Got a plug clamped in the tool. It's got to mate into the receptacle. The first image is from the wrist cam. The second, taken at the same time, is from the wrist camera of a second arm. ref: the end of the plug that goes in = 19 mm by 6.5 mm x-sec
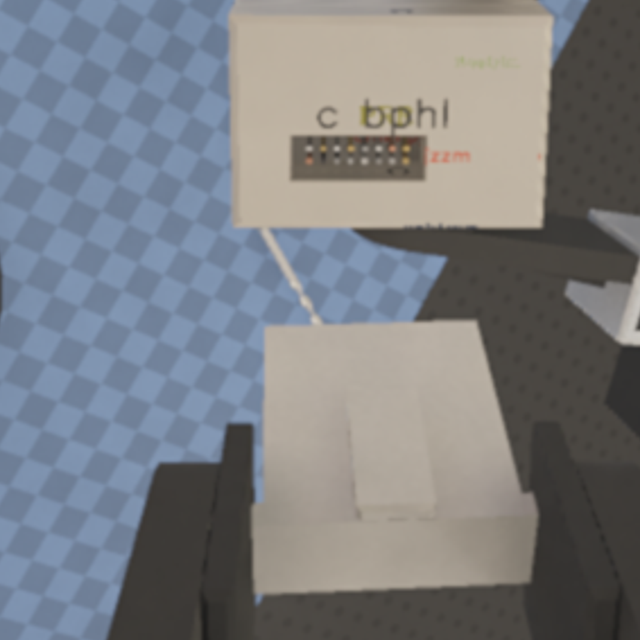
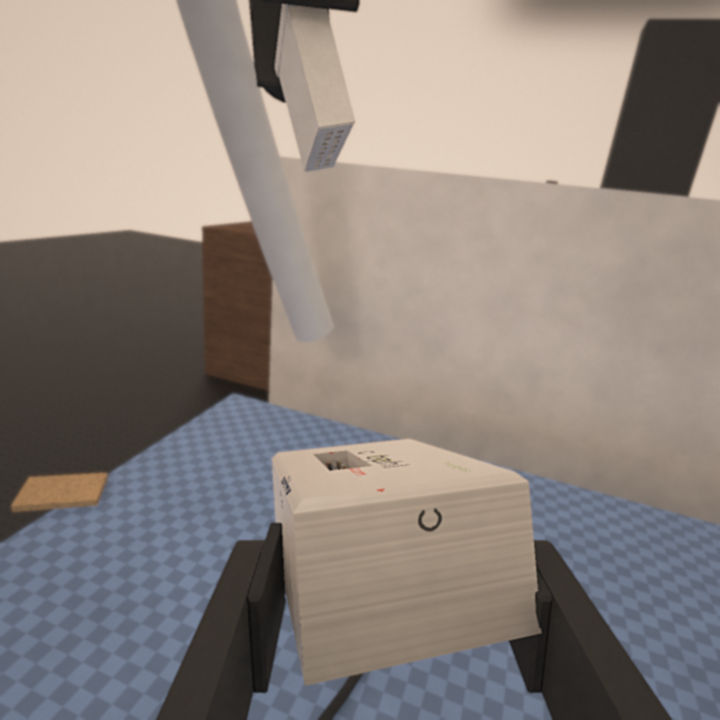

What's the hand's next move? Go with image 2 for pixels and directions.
Swing the plug's rear end 11° to the right and 5° further from the camera, pivoting on its leading end. Move the plug 1.7 mm to the left and 1.1 mm nearer to the camera. Then guide it straight in.
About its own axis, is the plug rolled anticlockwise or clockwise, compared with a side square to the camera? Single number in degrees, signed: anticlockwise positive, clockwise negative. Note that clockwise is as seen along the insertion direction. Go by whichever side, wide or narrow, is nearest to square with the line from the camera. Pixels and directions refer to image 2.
16
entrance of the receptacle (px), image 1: (358, 158)
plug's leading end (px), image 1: (369, 349)
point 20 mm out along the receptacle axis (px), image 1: (363, 212)
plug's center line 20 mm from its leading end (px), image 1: (391, 531)
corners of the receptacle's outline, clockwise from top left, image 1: (289, 134), (427, 135), (425, 181), (289, 181)
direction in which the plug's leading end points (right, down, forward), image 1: [-0.06, -0.42, 0.91]
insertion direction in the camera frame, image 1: [-0.02, -0.23, 0.97]
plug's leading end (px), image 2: (327, 150)
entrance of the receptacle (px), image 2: (339, 459)
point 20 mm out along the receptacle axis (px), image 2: (332, 348)
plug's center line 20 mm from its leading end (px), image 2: (300, 43)
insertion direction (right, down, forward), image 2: [0.07, 1.00, -0.04]
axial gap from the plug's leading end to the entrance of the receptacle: 57.4 mm
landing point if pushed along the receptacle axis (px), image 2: (349, 457)
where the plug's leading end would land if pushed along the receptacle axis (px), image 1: (353, 145)
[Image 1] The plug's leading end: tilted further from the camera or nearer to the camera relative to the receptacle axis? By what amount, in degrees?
nearer, 12°
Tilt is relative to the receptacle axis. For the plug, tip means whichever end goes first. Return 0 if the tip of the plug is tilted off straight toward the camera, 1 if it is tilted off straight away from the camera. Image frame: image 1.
0
